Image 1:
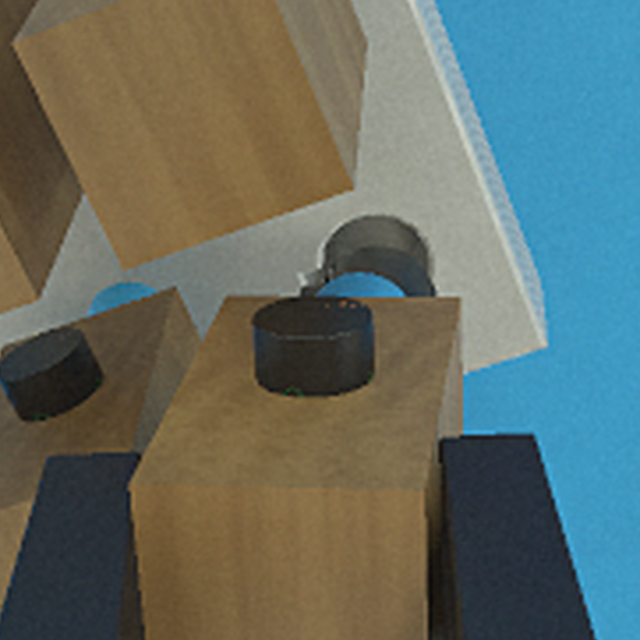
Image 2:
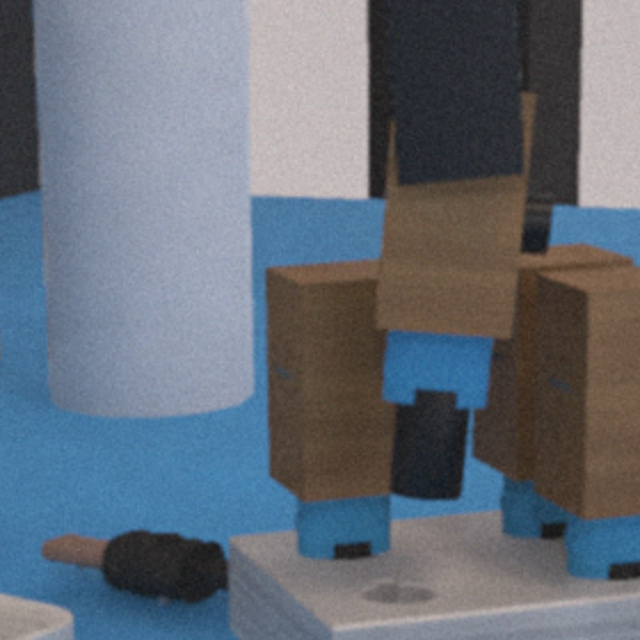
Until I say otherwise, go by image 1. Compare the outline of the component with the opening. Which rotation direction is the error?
Clockwise
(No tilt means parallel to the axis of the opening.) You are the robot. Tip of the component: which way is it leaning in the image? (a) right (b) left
a
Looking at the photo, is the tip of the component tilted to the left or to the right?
To the right.
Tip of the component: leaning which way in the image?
Right
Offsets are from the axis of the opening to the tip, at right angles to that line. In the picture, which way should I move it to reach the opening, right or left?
left
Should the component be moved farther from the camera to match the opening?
Yes
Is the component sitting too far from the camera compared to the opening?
No
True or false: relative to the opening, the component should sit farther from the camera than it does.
True
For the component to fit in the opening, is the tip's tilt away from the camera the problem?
Yes
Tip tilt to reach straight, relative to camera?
5.0° toward the camera.
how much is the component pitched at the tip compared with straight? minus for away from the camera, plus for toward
-5.0°
